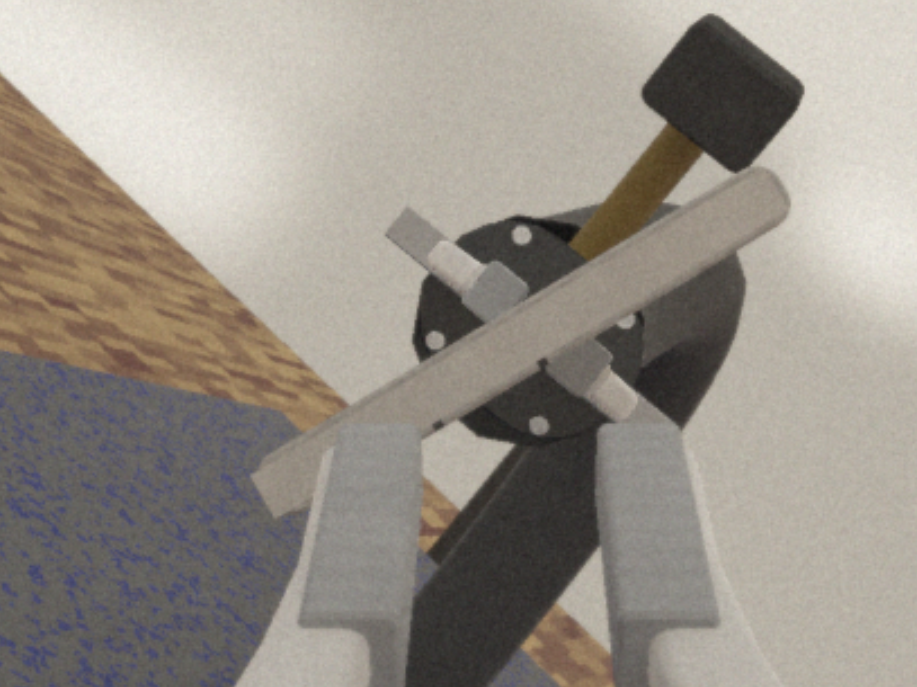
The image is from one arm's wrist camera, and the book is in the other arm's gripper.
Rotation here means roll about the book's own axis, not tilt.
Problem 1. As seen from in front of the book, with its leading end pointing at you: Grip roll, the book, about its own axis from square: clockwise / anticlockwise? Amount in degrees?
Clockwise, 20°

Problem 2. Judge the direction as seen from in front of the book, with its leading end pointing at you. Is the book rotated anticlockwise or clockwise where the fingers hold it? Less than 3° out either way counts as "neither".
Clockwise

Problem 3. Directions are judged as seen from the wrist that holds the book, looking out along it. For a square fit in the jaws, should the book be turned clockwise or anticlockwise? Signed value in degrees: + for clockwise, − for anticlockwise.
+20

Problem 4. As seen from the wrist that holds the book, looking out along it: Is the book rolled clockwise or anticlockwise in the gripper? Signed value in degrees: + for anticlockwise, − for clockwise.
+20
